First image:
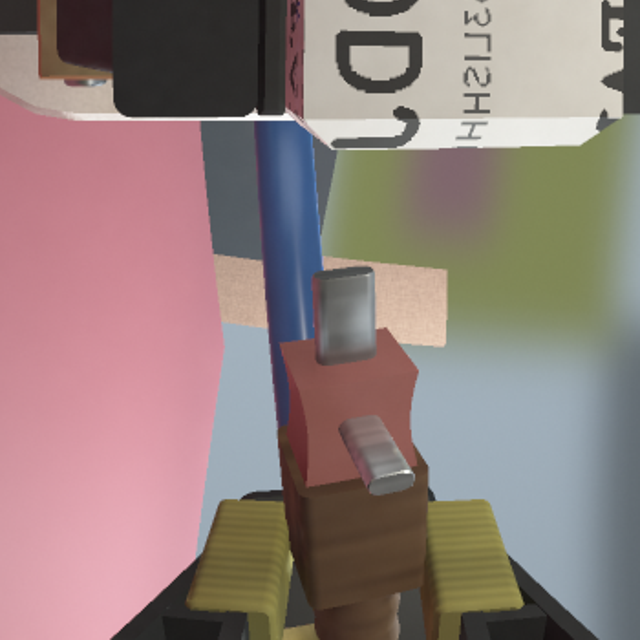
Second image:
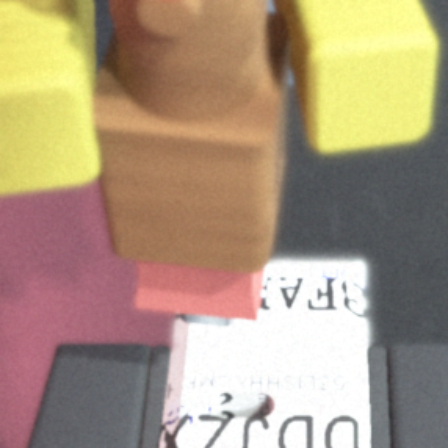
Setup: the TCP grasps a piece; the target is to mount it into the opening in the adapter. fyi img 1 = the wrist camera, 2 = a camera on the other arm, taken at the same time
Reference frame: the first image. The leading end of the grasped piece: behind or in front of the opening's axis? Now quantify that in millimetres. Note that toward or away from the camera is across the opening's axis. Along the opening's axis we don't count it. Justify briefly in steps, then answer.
The first image: tip at (343, 272), opening at (372, 125)
The second image: tip at (207, 315), opening at (243, 403)
Let g be the gap along the axis, d the offset away from the first image's camera, and s the offset to the right in the first image
s ≈ -2.1 mm
In the first image it looks 11.3 mm out along the axis: 1.0 g - 0.09 d = 11.3
In the second image it looks 7.3 mm out along the axis: 0.49 g - 0.87 d + 0.04 s = 7.3
Solving: g = 11.1 mm, d = -2.2 mm
Answer: in front, 2.2 mm
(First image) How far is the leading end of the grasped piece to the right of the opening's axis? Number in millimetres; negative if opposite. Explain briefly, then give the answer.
Tip at (343, 272), opening at (372, 125)
Gap along the axis ≈ 11.1 mm
Pushed straight in, it lands at (344, 127)
Its miss has a component of 28.2 px to the left
Scale that way ≈ 13.22 px/mm
Offset = 28.2 / 13.22 = 2.1 mm
Answer: -2.1
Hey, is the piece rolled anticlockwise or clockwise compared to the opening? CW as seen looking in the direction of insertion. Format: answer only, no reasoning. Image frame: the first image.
clockwise
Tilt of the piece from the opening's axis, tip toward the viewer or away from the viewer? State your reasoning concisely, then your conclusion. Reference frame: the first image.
Tip at (343, 272)
30 mm back along its center line: (353, 553)
If it were straight, that would be at (342, 574)
The difference has a component of 20.0 px away from the viewer
At about 6.49 px/mm, that's 20.0 / 6.49 = 3.1 mm
Its tail end leans asin(3.1 / 30) = 6° that way, so its tip points toward the viewer
Answer: toward
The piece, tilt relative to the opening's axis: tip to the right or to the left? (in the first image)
left
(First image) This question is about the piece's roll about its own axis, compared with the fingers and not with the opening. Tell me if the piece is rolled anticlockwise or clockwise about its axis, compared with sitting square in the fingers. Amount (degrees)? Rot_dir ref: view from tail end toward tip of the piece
clockwise, 16°
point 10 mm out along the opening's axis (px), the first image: (371, 250)
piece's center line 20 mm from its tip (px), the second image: (199, 174)
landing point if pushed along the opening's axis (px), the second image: (216, 385)
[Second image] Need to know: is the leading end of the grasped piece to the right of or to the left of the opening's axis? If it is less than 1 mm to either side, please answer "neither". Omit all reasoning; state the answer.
left
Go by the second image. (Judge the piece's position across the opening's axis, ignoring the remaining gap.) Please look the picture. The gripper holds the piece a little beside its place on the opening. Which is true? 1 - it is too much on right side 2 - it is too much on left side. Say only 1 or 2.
2
